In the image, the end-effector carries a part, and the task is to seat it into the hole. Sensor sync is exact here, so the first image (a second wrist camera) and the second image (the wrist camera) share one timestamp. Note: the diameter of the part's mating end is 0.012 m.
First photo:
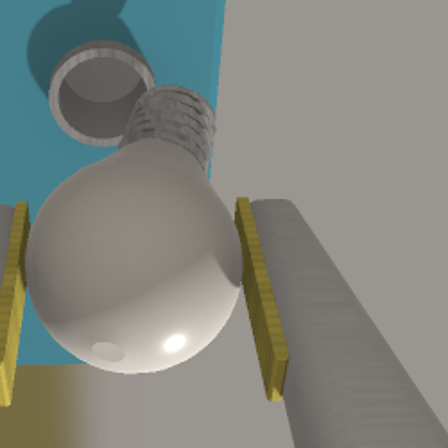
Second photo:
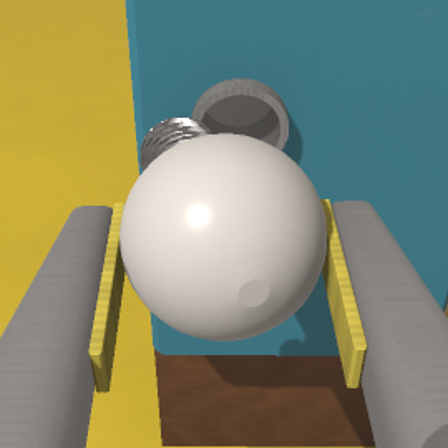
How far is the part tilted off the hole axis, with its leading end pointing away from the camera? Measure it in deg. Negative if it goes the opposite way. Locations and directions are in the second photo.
11
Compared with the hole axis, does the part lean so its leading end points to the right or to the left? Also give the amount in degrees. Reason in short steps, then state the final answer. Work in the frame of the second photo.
Leading end at [177, 152]
30 mm back along its center line: [231, 251]
If it were straight, that would be at [166, 294]
The difference has a component of 65.0 px to the right
At about 8.7 px/mm, that's 65.0 / 8.7 = 7.5 mm
Its rear end leans asin(7.5 / 30) = 14° that way, so its leading end points to the left
Answer: 14 degrees left
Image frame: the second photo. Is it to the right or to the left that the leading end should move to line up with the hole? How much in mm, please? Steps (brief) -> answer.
Leading end at [177, 152], hole at [240, 131]
Gap along the axis ≈ 6.1 mm
Pushed straight in, it lands at [178, 131]
Its miss has a component of 61.1 px to the left
Scale that way ≈ 6.31 px/mm
Offset = 61.1 / 6.31 = 9.7 mm
Answer: 9.7 mm right
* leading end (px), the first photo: [174, 118]
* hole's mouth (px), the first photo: [103, 99]
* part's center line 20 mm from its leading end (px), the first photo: [145, 222]
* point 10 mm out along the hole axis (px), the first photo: [103, 133]
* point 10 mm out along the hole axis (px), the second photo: [242, 167]
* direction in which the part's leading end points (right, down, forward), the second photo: [-0.25, -0.46, 0.85]
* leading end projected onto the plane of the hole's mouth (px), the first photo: [170, 98]
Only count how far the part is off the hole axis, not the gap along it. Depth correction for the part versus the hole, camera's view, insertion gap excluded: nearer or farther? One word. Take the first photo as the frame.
nearer
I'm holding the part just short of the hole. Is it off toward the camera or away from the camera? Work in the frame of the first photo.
It's off away from the camera.
